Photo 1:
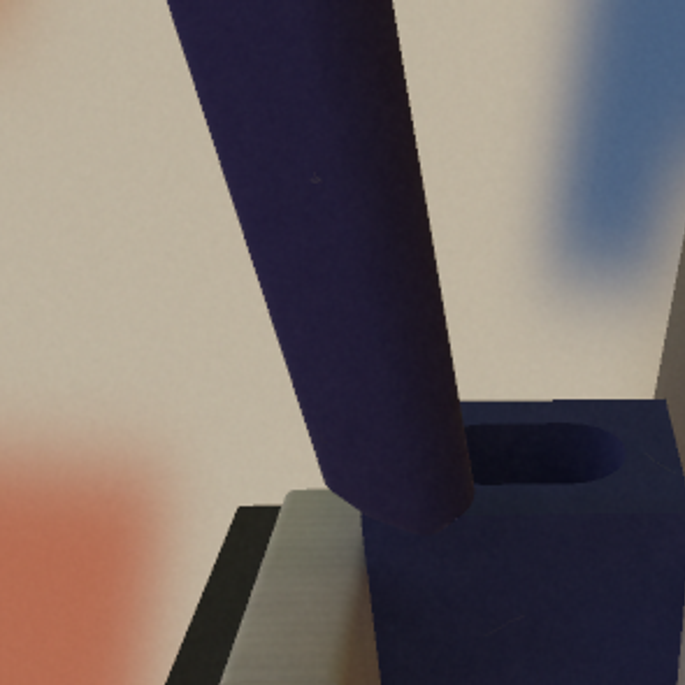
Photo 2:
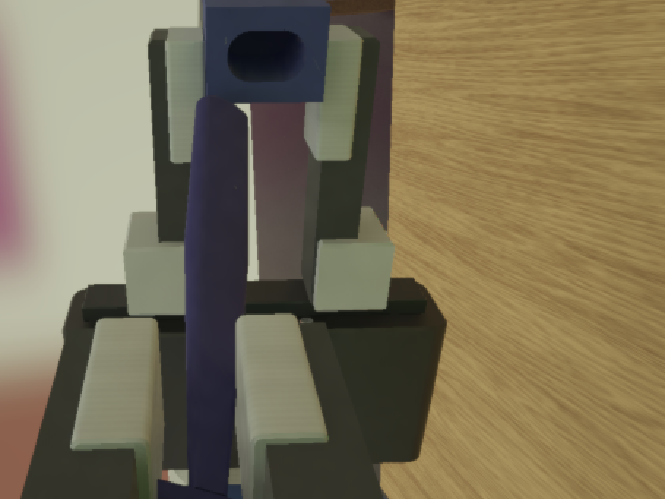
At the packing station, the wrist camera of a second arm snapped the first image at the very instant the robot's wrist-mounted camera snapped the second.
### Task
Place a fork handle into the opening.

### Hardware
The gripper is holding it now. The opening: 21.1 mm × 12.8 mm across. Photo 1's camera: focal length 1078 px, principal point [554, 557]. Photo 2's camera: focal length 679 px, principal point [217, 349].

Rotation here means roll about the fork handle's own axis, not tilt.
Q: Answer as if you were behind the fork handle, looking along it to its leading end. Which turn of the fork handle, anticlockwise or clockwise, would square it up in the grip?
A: Anticlockwise
